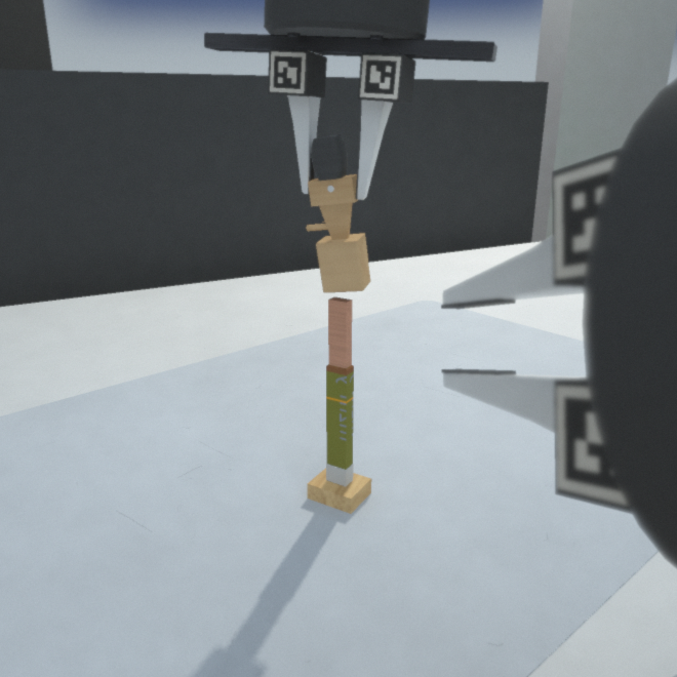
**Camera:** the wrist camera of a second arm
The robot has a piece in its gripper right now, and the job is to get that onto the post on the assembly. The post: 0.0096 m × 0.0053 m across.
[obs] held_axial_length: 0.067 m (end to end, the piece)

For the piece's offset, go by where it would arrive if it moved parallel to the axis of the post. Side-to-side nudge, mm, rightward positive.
-3.2 mm
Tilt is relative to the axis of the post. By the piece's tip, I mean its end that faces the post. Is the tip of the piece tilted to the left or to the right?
The tip is tilted to the right.
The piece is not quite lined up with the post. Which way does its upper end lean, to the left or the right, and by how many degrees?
To the left, 8.0°
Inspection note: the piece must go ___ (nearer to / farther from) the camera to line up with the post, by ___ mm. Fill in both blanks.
Nearer to, 5.5 mm
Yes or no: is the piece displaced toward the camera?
No
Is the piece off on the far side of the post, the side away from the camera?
Yes
